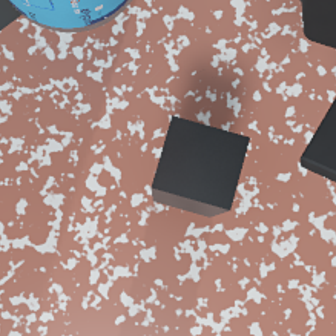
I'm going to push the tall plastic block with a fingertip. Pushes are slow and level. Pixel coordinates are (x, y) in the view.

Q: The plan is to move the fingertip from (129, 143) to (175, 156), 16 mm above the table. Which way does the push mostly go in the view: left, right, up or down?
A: right

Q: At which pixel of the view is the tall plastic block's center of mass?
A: (193, 174)

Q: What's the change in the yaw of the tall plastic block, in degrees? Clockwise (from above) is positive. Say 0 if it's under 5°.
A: 19
